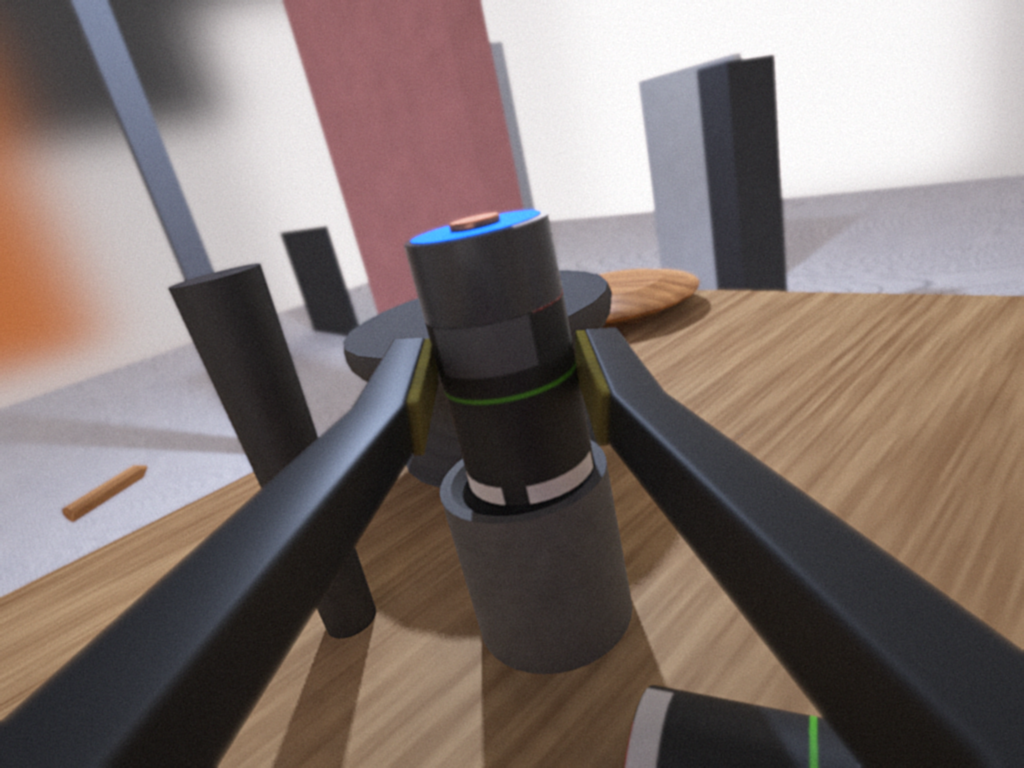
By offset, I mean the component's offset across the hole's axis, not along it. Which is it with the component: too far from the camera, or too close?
Too close to the camera, 1.8 mm.
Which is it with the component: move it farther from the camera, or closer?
Move it farther from the camera, 1.8 mm.
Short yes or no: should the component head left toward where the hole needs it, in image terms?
Yes
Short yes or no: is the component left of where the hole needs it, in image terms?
No
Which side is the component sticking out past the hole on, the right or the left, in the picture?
right
